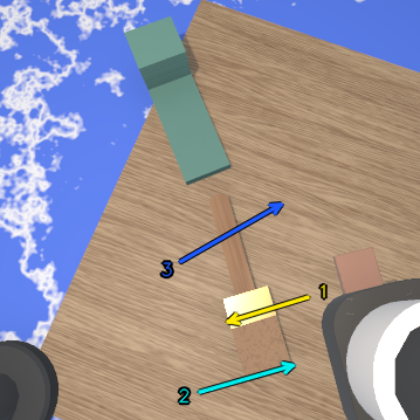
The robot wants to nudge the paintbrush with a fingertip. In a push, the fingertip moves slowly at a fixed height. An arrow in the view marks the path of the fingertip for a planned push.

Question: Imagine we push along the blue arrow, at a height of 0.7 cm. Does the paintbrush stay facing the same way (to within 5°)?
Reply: No
